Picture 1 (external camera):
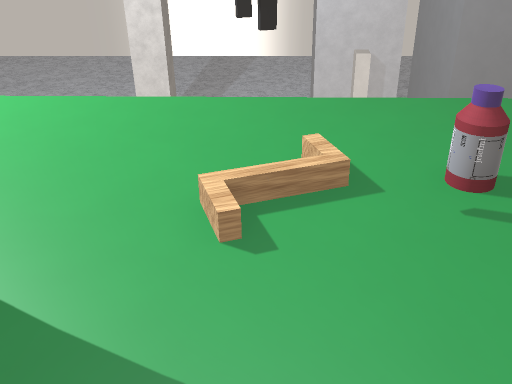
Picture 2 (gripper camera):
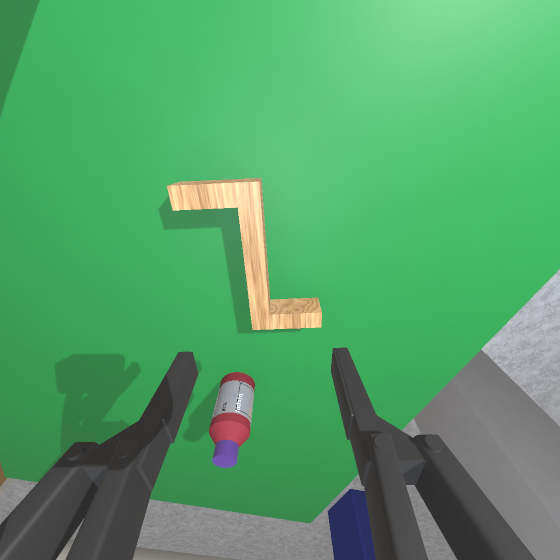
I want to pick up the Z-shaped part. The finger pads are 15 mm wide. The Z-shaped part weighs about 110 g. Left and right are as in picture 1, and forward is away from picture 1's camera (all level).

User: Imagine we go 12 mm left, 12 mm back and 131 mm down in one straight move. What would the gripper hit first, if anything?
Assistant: Nothing
